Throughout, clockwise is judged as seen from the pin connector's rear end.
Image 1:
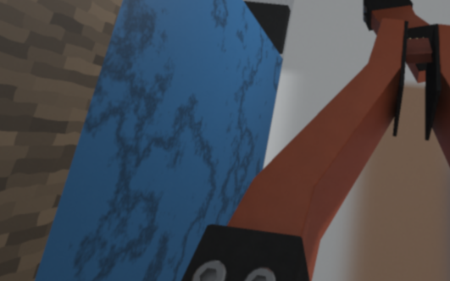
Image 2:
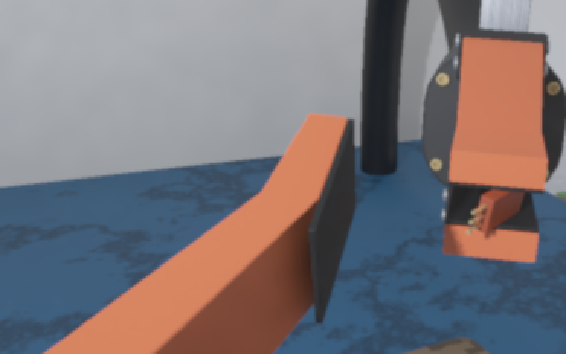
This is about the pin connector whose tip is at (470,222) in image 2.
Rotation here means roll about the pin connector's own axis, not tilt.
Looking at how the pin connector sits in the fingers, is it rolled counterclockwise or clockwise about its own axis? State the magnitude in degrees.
9.9° counterclockwise

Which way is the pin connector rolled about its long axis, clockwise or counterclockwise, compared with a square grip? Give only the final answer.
counterclockwise

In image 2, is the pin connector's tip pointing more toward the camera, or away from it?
toward

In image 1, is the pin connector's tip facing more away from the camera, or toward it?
away
